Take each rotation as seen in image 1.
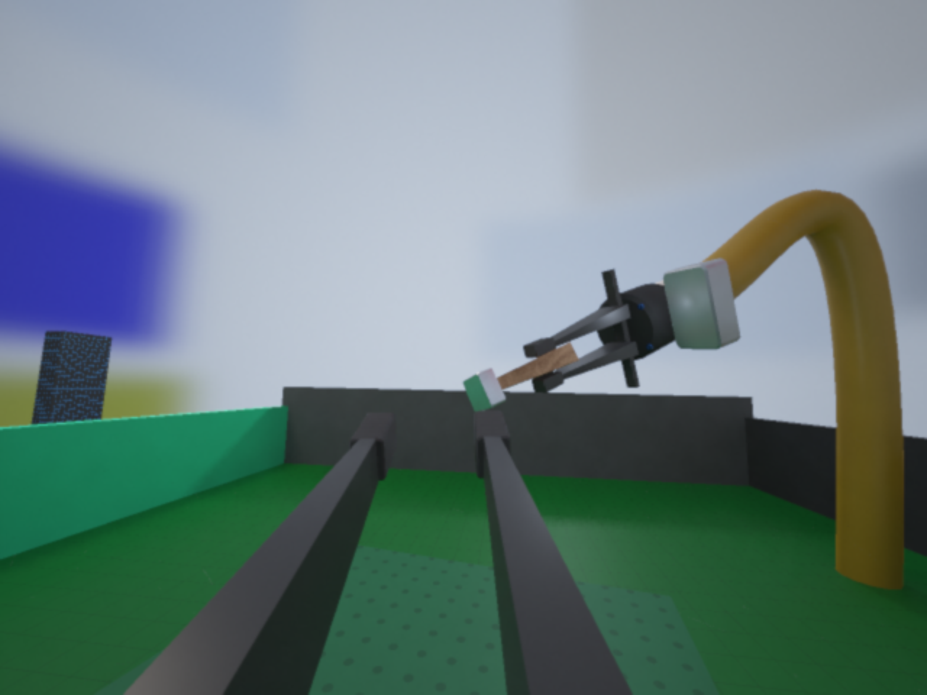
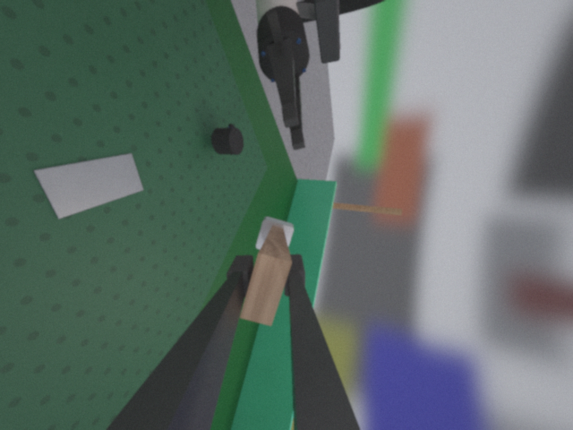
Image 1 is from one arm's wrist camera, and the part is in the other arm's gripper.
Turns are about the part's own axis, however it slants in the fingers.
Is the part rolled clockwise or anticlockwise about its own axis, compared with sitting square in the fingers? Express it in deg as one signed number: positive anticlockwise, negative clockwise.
17
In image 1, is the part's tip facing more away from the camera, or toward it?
Toward
